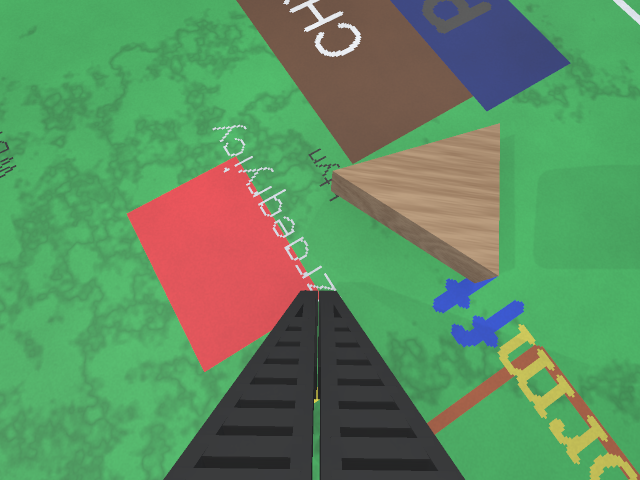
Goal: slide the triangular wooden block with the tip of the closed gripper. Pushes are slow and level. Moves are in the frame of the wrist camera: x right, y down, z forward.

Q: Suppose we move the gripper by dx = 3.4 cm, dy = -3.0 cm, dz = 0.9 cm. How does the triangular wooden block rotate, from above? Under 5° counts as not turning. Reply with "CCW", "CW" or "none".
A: none

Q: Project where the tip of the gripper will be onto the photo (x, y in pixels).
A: (422, 210)
